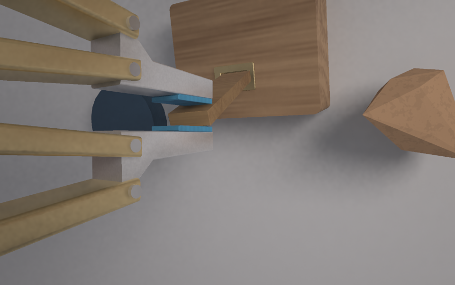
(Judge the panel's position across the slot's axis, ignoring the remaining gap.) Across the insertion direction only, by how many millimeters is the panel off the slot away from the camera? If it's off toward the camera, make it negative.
-5.7 mm
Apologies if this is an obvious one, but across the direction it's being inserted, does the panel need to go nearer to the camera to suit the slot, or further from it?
further
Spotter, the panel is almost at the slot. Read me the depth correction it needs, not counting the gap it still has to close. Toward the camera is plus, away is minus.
-5.7 mm
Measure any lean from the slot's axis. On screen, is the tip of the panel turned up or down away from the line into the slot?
up
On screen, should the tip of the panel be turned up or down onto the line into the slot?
down
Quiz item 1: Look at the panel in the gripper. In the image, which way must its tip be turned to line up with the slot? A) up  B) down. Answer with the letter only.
B
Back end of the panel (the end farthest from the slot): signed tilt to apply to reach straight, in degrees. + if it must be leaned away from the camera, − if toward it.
11°
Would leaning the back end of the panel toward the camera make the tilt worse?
Yes
